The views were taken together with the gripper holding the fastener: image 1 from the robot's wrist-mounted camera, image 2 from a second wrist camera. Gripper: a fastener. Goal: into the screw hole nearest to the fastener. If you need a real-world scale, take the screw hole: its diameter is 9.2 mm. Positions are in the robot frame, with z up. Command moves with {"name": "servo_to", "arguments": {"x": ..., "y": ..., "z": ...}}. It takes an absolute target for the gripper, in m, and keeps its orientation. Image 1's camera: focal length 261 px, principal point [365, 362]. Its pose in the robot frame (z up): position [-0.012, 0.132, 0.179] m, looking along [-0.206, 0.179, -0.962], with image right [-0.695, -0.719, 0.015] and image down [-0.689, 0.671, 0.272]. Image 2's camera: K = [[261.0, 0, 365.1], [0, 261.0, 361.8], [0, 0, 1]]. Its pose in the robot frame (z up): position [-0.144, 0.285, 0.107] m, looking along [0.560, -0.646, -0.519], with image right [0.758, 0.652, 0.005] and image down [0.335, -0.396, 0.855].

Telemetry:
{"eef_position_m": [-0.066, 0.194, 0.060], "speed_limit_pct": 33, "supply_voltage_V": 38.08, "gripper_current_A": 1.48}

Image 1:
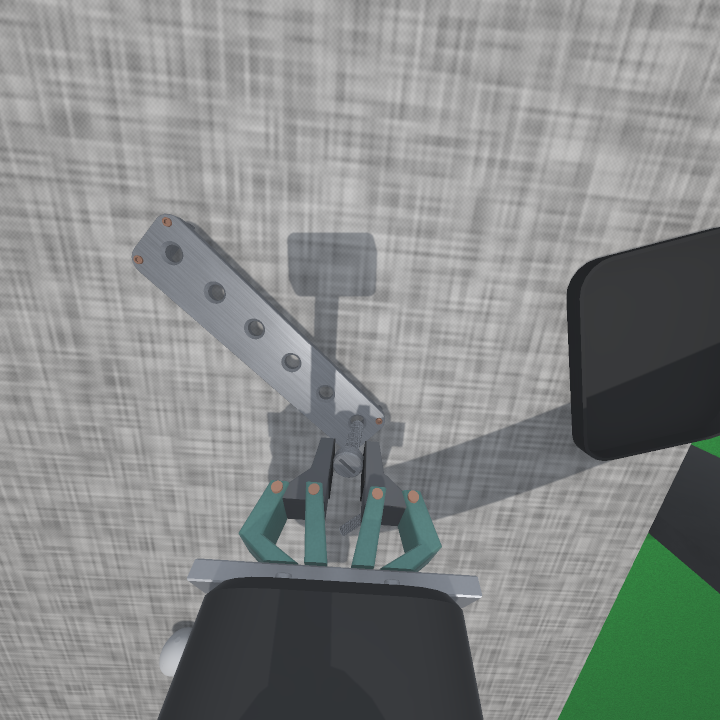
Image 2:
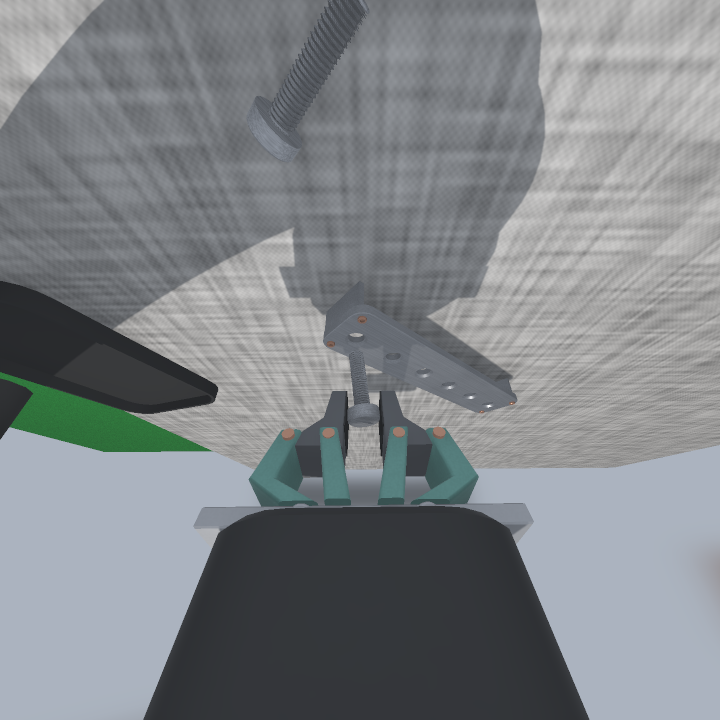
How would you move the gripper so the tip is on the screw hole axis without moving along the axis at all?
{"name": "servo_to", "arguments": {"x": -0.068, "y": 0.196, "z": 0.060}}
